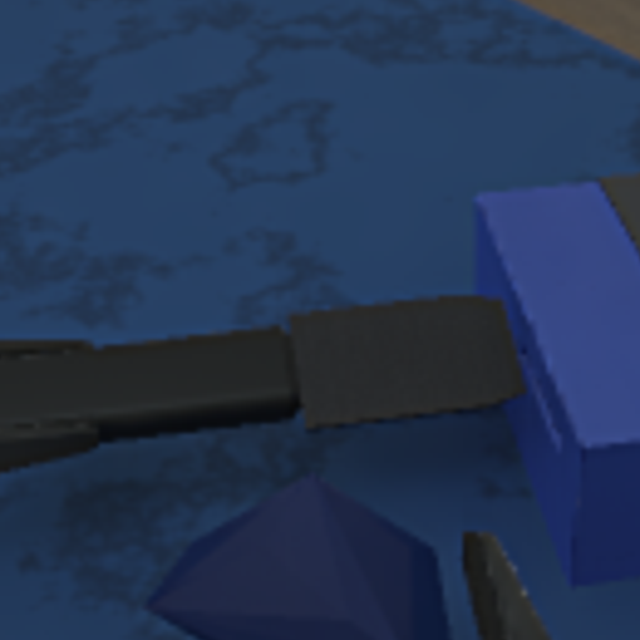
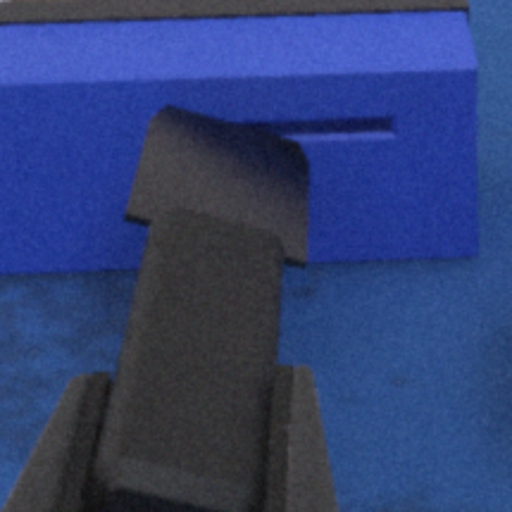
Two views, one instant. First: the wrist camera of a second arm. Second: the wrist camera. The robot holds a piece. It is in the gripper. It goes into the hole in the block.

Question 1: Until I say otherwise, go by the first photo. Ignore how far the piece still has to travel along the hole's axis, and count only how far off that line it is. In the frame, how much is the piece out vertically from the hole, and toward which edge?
9.0 mm, toward the top edge
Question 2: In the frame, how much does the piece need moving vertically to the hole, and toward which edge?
9.0 mm, toward the bottom edge
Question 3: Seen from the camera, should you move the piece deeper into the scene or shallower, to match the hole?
Shallower
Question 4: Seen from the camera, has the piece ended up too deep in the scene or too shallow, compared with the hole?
Too deep
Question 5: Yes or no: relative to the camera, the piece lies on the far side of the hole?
Yes
